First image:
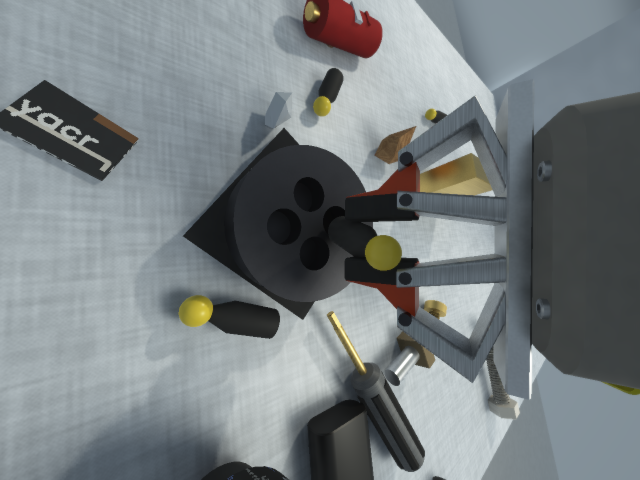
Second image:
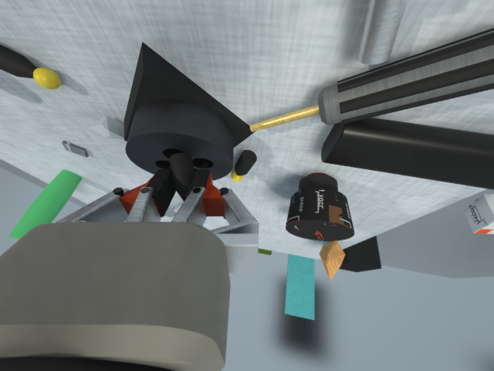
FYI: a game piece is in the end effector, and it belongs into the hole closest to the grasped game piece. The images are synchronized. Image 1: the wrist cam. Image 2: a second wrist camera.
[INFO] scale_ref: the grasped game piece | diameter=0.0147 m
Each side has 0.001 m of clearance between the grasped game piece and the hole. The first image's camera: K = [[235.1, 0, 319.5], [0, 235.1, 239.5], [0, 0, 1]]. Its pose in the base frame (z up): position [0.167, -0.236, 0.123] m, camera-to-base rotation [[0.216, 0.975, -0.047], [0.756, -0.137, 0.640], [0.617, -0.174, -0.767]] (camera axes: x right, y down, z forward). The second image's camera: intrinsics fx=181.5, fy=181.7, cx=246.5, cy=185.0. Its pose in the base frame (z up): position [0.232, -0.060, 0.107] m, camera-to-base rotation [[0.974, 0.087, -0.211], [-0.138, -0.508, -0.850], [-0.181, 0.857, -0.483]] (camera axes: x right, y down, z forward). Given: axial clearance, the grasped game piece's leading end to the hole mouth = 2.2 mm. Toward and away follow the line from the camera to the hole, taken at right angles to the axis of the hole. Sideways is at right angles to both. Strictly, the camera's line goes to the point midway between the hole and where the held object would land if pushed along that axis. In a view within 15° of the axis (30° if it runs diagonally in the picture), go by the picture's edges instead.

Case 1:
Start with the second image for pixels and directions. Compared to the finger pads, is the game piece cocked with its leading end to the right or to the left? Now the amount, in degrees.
left, 15°
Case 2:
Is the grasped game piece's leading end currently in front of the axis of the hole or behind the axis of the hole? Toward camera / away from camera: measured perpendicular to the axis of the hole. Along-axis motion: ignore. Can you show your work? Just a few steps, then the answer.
The second image: leading end at (180, 156), hole at (175, 154)
The first image: leading end at (340, 230), hole at (336, 222)
Let g be the gap along the axis, d the offset away from the second image's camera, and s the offset to the right in the second image
s ≈ 3.4 mm
In the second image it looks 0.6 mm out along the axis: 0.88 g + 0.47 d - 0.01 s = 0.6
In the first image it looks 1.8 mm out along the axis: 0.57 g - 0.71 d - 0.42 s = 1.8
Solving: g = 2.2 mm, d = -2.8 mm
Answer: in front
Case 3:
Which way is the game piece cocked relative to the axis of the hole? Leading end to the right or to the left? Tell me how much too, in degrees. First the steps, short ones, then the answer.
Leading end at (180, 156)
20 mm back along its center line: (186, 184)
If it were straight, that would be at (176, 183)
The difference has a component of 9.6 px to the right
At about 1.6 px/mm, that's 9.6 / 1.6 = 6.0 mm
Its rear end leans asin(6.0 / 20) = 17° that way, so its leading end points to the left
Answer: left, 17°
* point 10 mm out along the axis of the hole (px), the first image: (348, 220)
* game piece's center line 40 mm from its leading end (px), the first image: (387, 255)
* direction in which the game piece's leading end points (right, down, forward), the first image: [-0.34, -0.26, 0.90]
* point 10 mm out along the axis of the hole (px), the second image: (173, 167)
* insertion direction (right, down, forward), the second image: [0.00, -0.93, 0.36]
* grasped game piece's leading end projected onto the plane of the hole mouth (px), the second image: (180, 154)
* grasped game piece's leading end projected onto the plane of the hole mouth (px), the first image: (338, 230)
